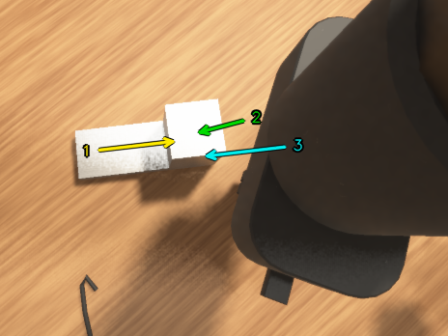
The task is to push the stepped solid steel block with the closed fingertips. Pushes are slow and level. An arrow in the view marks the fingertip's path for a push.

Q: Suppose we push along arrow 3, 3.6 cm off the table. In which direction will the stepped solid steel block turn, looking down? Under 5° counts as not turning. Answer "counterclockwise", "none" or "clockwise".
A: clockwise
